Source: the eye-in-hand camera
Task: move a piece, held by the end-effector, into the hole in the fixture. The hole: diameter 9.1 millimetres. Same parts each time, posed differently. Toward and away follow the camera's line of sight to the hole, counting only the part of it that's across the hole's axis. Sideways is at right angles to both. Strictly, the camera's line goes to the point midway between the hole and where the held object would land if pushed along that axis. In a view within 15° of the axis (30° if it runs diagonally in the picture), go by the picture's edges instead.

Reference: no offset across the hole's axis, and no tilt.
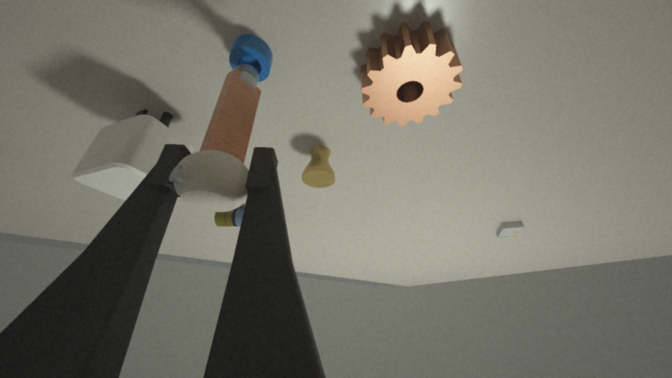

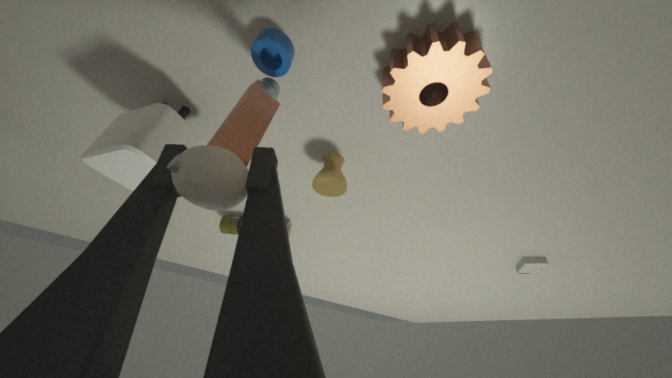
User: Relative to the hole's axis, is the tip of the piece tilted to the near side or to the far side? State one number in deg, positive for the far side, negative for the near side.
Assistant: 0

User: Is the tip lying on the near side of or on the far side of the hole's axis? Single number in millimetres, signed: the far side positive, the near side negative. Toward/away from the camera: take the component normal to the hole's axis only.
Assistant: 7.2

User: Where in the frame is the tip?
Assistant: (270,87)

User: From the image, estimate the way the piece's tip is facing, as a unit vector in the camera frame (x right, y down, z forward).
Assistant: [0.17, -0.79, 0.59]

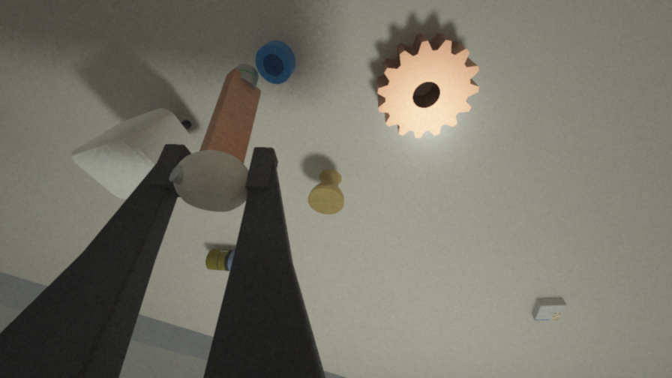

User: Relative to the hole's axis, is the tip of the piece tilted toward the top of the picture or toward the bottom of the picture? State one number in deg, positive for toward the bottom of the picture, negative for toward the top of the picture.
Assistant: -20

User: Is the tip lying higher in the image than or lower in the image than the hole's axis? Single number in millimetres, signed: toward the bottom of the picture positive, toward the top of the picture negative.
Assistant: -0.2

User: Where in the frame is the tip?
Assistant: (247,73)

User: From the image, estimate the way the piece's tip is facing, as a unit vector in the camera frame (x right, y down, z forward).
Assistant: [0.02, -0.88, 0.48]
